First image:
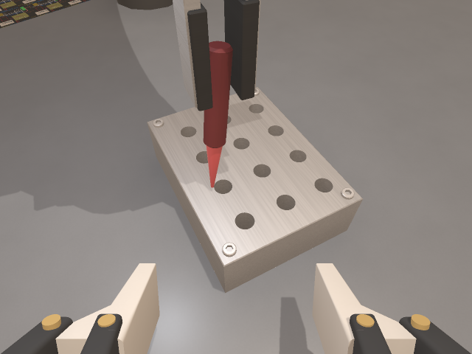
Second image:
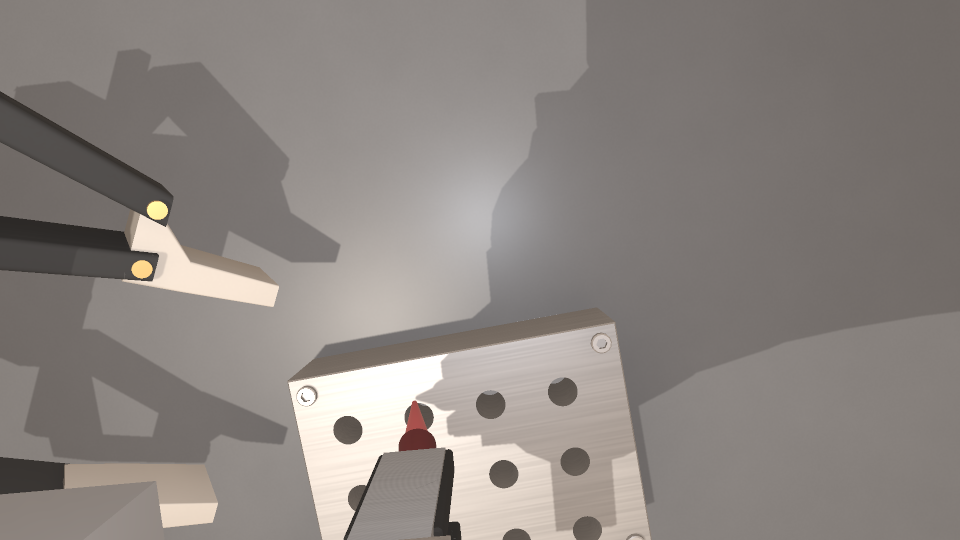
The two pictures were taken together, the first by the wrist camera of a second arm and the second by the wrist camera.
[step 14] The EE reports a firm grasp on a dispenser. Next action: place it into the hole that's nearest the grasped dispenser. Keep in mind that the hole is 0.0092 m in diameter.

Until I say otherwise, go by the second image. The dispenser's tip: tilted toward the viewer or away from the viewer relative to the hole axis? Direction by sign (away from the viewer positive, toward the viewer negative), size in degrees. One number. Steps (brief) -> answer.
Tip at (414, 402)
20 mm back along its center line: (416, 433)
If it were straight, that would be at (406, 424)
The difference has a component of 5.3 px away from the viewer
At about 3.54 px/mm, that's 5.3 / 3.54 = 1.5 mm
Its rear end leans asin(1.5 / 20) = 4° that way, so its tip points toward the viewer
Answer: -4
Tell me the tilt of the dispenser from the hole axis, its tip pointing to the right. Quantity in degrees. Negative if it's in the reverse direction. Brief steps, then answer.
Tip at (414, 402)
20 mm back along its center line: (416, 433)
If it were straight, that would be at (406, 424)
The difference has a component of 12.3 px to the right
At about 3.65 px/mm, that's 12.3 / 3.65 = 3.4 mm
Its rear end leans asin(3.4 / 20) = 10° that way, so its tip points to the left
Answer: -10
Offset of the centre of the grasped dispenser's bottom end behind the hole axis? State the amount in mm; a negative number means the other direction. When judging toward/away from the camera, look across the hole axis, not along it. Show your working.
The second image: tip at (414, 402), hole at (419, 417)
The first image: tip at (212, 186), hole at (223, 186)
Let g be the gap along the axis, d the offset away from the second image's camera, and s the offset to the right in the second image
s ≈ -2.8 mm
In the second image it looks -3.8 mm out along the axis: 0.33 g + 0.94 d + 0.02 s = -3.8
In the first image it looks 0.2 mm out along the axis: 0.61 g - 0.07 d + 0.79 s = 0.2
Solving: g = 3.4 mm, d = -5.2 mm
Answer: -5.2
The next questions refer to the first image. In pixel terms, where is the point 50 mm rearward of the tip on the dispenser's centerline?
(217, 93)
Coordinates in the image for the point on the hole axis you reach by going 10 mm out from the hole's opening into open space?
(222, 173)
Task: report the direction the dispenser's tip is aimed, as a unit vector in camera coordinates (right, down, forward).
[-0.08, 0.75, 0.65]
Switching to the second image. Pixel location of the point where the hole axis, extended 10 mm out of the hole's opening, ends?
(415, 428)
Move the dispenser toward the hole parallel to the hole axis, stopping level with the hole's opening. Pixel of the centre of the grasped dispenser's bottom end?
(415, 399)
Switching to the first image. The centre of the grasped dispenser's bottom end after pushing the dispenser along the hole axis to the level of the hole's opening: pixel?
(212, 190)
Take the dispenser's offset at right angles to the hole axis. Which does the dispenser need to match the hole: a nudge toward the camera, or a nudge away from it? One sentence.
It needs a nudge away from the camera.
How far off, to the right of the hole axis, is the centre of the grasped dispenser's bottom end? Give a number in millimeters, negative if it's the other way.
-5.4
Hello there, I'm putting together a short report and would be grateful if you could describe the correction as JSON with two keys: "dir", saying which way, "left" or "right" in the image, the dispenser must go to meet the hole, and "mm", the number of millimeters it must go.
{"dir": "right", "mm": 5.4}
